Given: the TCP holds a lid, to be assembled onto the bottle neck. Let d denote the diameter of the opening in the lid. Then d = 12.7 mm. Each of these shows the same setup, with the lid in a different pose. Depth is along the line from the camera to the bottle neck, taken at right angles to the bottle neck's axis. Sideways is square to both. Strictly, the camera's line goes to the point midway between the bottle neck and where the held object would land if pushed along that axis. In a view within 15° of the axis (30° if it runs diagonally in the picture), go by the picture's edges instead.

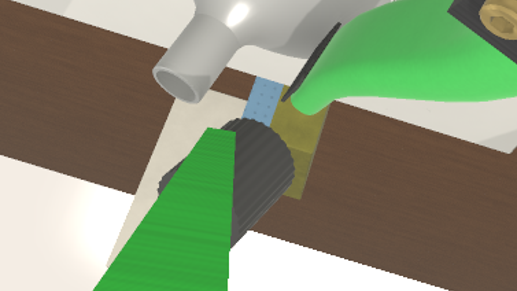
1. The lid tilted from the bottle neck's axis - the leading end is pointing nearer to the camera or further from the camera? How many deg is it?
21.9° further
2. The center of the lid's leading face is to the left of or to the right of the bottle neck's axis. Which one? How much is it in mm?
21.7 mm right
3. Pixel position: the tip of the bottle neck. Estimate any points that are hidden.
(175, 86)

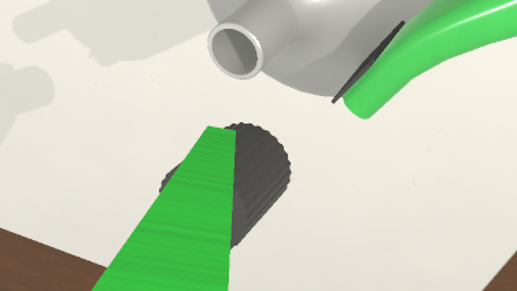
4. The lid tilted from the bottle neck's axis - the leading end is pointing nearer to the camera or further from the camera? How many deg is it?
8.1° further
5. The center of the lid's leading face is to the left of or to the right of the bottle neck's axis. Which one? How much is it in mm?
17.2 mm right
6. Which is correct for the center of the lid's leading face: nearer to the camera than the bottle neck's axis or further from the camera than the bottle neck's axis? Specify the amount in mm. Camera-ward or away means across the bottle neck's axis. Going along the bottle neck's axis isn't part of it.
17.2 mm further
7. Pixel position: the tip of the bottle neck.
(234, 52)

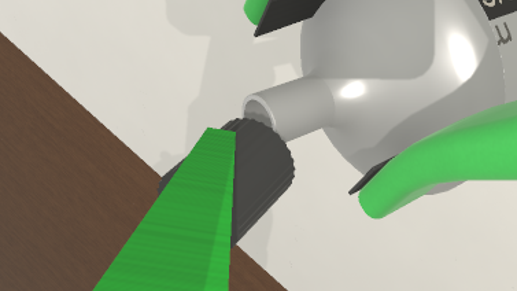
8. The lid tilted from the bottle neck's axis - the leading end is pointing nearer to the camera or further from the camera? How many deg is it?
15.0° further
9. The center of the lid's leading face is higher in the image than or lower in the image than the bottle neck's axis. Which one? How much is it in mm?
6.4 mm lower
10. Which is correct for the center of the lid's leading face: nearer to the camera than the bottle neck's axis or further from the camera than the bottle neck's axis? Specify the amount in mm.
0.1 mm nearer
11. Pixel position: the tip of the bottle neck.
(258, 122)

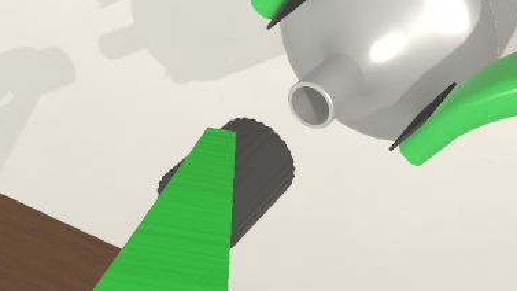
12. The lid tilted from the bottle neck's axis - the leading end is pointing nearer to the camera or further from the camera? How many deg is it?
0.1° nearer
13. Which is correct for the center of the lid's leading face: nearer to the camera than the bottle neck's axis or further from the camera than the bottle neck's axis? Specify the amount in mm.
0.0 mm
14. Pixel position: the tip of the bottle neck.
(310, 106)

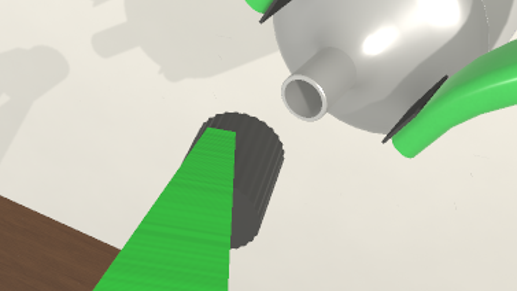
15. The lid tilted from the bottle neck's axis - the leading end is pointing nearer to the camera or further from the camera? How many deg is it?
7.5° further
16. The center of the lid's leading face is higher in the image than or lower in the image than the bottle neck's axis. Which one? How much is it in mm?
1.4 mm higher
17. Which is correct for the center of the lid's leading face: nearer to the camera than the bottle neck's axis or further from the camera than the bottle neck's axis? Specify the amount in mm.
0.8 mm further
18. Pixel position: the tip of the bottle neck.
(303, 98)

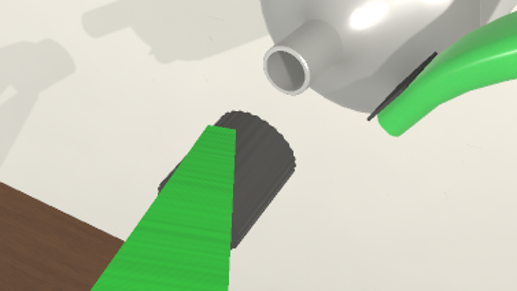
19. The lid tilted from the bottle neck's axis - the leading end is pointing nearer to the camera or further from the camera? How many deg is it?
11.2° nearer
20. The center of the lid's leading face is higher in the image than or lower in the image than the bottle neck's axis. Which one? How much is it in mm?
7.7 mm lower
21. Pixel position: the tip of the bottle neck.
(285, 71)

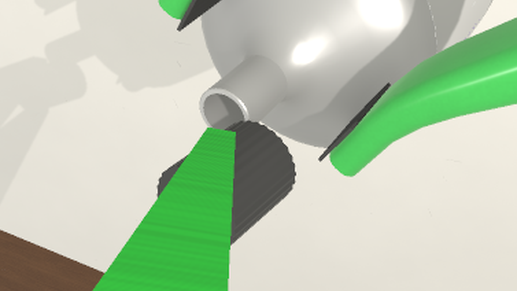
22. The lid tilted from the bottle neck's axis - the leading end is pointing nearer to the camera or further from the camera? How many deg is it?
0.3° nearer
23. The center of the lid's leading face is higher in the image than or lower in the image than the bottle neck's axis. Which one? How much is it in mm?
11.4 mm lower
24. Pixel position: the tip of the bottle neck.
(223, 115)

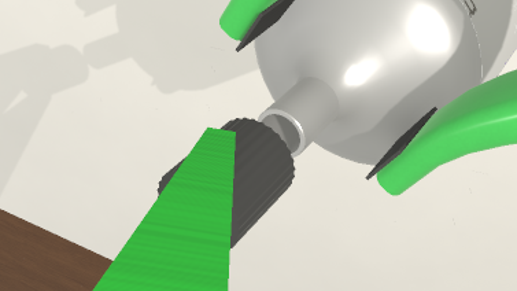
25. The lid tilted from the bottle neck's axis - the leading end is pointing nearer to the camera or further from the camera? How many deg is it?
0.0°
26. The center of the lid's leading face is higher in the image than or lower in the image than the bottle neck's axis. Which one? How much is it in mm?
0.0 mm
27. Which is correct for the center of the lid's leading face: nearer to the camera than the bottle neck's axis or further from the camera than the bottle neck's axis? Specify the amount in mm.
0.0 mm
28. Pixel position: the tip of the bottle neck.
(280, 134)
